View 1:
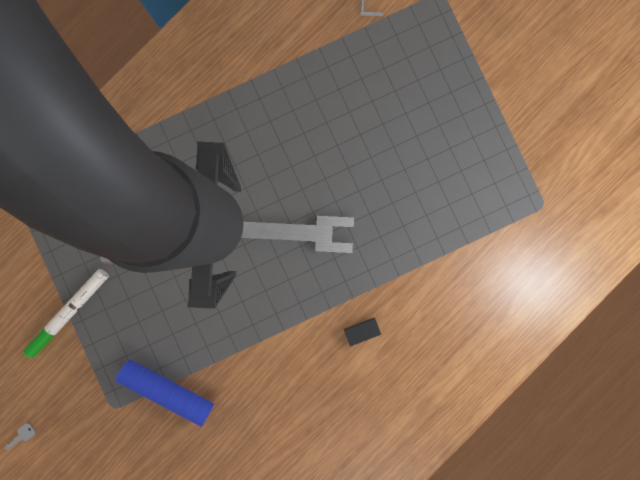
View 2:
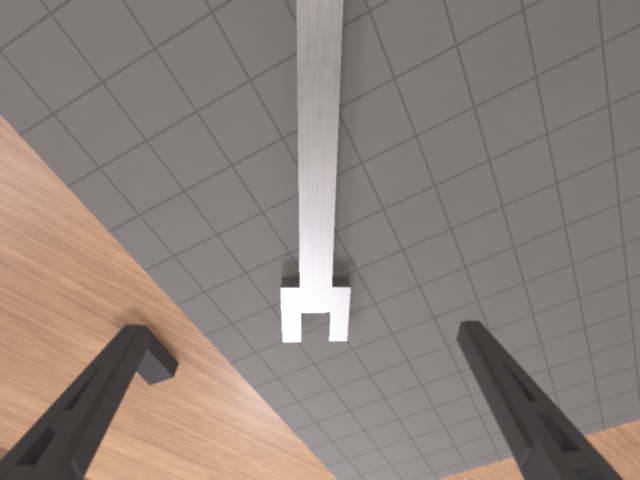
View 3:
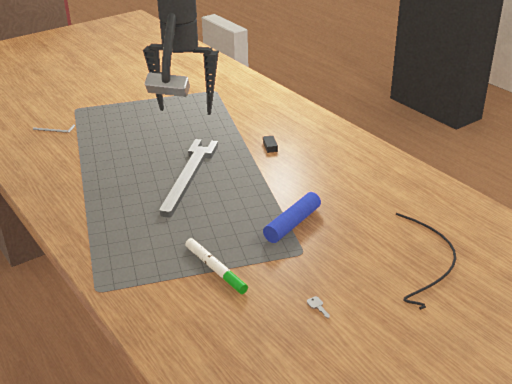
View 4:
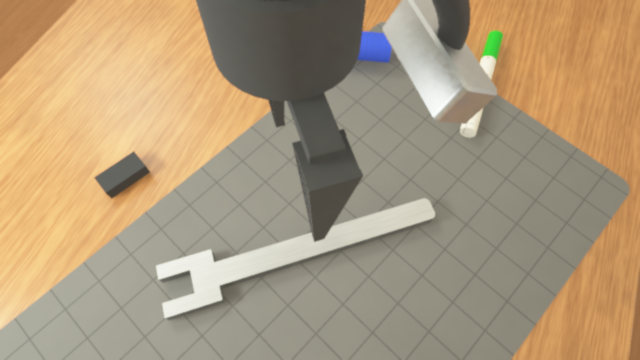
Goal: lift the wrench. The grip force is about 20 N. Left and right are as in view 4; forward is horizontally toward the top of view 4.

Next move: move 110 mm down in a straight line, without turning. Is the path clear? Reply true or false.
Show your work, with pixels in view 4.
Path of the gripper's tip: (297, 176) to (302, 234)
Height above the table: 135 mm to 25 mm
Nothing is in the way.
Answer: true
